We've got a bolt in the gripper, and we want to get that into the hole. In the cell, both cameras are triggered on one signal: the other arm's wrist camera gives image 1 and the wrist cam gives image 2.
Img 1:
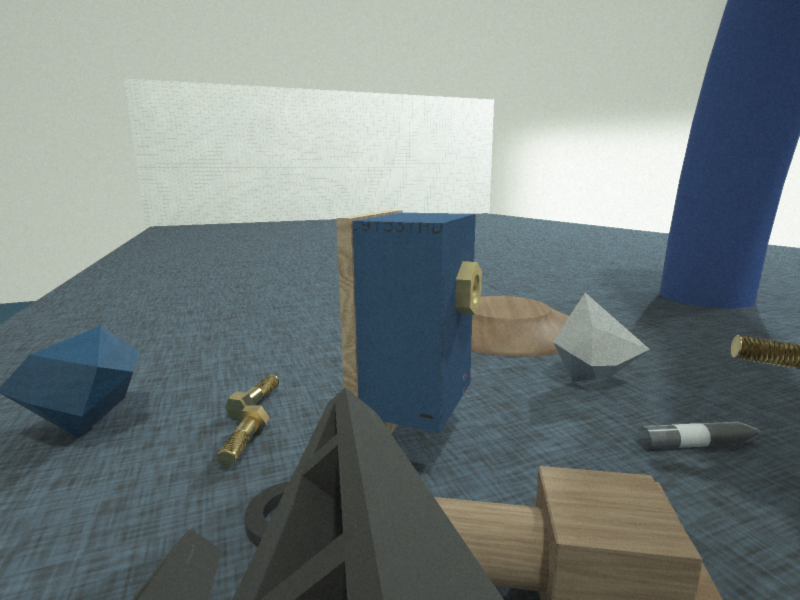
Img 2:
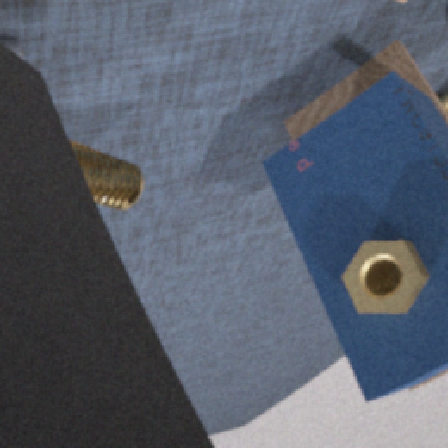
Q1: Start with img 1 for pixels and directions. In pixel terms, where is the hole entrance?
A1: (476, 288)
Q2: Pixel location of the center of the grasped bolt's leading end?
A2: (735, 346)
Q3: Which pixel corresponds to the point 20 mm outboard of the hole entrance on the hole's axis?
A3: (529, 293)
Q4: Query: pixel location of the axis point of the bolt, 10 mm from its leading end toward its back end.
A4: (772, 352)
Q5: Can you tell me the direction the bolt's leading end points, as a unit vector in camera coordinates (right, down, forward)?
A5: [-0.93, -0.15, 0.33]
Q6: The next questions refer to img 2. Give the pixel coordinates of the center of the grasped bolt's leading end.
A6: (126, 187)
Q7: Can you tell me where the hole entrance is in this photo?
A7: (381, 277)
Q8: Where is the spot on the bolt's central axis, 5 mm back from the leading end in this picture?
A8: (102, 179)
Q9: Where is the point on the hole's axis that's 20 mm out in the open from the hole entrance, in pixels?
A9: (347, 275)
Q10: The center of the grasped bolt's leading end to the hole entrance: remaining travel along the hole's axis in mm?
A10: 85.6 mm
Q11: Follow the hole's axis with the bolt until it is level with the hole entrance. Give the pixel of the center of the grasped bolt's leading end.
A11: (355, 237)
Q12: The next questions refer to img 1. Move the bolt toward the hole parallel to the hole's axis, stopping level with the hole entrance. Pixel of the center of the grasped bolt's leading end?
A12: (476, 319)
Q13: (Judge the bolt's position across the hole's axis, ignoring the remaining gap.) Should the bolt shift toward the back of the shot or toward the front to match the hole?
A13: Toward the front
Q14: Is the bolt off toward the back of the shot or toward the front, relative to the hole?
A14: Toward the back
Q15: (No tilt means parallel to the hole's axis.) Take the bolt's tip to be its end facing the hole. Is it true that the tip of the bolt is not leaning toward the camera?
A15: No
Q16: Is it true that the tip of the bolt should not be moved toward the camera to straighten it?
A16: Yes
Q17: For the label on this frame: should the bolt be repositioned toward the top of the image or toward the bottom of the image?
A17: Top
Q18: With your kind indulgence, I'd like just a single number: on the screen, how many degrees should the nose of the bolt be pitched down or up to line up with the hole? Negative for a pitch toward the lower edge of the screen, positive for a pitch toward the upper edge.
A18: -4°
